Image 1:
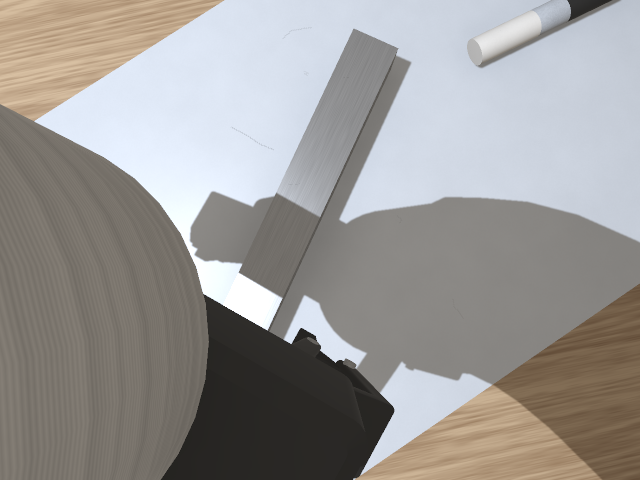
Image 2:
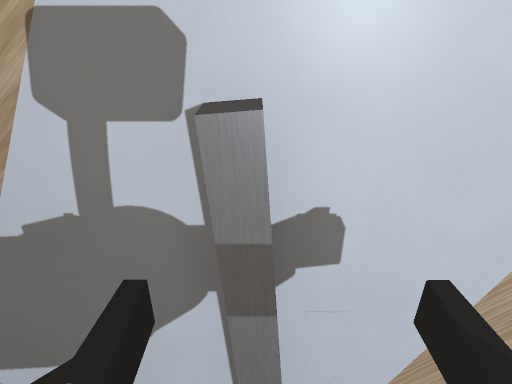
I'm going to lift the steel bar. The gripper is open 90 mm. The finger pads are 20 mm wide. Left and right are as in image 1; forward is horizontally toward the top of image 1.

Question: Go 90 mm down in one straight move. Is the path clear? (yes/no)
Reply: no
